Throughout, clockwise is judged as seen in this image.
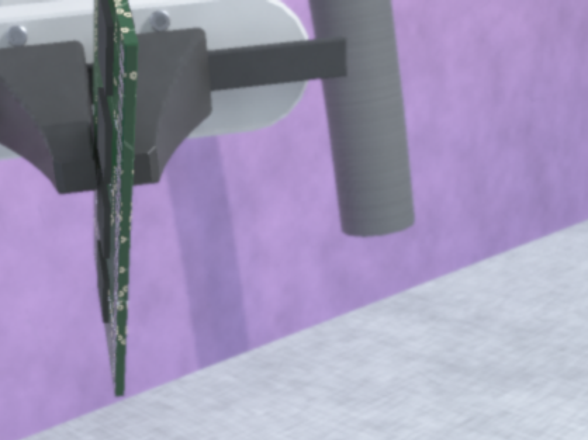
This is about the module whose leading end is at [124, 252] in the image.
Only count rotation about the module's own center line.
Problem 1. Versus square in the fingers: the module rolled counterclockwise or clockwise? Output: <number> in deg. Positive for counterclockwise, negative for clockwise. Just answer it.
-6.9

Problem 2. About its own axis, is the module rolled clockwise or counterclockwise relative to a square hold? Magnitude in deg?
Clockwise, 6.9°
